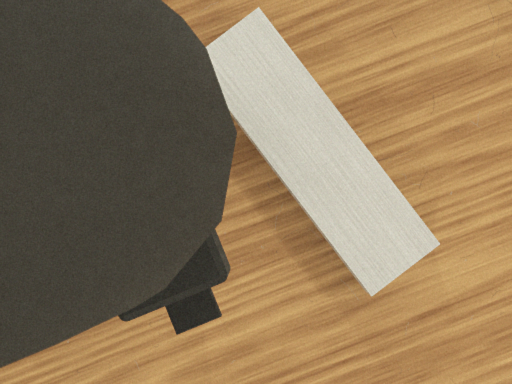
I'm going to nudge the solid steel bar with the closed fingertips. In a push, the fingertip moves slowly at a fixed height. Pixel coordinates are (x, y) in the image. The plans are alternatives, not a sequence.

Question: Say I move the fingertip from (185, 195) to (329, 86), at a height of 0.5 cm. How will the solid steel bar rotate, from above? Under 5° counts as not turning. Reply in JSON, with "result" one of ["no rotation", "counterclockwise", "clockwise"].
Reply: {"result": "clockwise"}

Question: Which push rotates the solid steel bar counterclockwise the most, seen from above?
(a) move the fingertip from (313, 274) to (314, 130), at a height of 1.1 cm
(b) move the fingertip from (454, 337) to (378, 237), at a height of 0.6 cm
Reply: (a)

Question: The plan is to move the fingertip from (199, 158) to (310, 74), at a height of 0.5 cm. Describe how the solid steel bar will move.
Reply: It slides, and turns clockwise by about 35° (seen from above).

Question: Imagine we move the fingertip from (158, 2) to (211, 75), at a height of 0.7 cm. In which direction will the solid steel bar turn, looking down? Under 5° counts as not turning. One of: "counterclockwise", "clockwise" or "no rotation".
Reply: no rotation

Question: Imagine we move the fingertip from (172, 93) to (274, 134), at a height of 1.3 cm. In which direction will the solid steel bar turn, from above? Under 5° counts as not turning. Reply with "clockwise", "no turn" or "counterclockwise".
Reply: clockwise

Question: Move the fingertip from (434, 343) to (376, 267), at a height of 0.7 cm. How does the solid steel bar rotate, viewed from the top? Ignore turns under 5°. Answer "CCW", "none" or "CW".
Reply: none
